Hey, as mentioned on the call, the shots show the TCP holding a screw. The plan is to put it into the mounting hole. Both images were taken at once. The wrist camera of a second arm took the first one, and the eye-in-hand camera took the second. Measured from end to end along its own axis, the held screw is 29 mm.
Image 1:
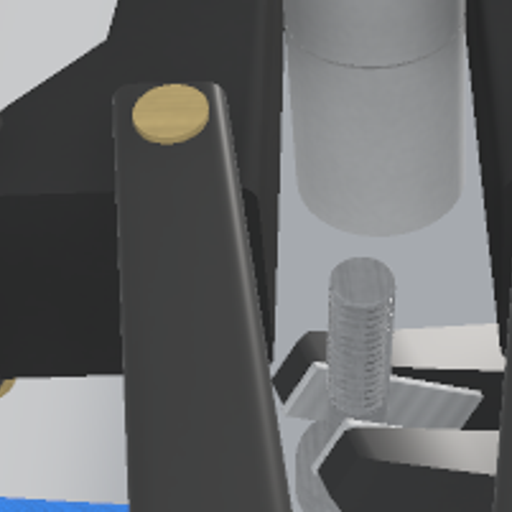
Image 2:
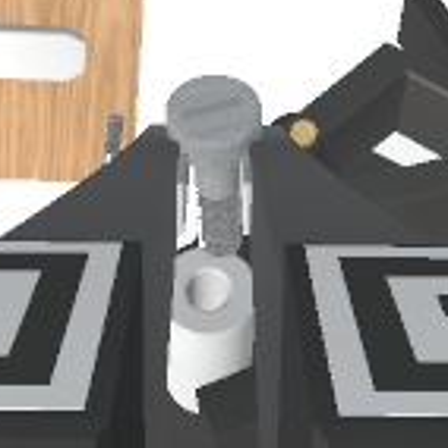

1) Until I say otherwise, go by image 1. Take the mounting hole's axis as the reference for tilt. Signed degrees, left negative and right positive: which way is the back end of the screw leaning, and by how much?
-4°
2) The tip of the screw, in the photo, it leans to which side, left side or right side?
right
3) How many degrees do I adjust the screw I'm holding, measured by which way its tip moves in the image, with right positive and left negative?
-4°
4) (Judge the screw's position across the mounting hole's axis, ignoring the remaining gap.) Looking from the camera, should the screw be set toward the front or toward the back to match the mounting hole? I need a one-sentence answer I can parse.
It should be set toward the back.
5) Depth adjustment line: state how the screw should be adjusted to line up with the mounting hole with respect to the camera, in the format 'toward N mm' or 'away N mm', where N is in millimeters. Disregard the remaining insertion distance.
away 2.7 mm
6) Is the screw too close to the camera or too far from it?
Too close
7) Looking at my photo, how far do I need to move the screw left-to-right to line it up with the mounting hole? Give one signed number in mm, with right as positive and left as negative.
+2.0 mm
